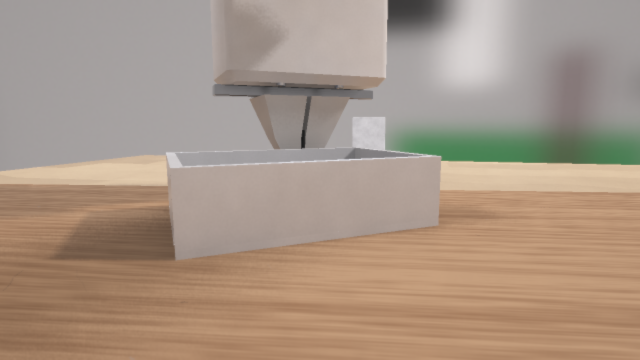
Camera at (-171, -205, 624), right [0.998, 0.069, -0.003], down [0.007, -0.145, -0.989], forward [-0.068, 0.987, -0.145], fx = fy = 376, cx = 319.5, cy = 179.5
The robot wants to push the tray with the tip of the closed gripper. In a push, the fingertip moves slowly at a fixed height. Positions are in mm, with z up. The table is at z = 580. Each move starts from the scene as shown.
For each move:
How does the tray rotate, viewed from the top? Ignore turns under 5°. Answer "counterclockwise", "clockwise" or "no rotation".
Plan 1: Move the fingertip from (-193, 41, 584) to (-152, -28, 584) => clockwise
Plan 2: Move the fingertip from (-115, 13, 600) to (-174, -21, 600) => no rotation
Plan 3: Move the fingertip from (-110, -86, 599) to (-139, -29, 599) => counterclockwise
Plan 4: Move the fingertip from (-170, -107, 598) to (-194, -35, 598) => no rotation
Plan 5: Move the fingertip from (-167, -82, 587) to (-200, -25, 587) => no rotation
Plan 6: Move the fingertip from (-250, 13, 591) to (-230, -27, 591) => counterclockwise
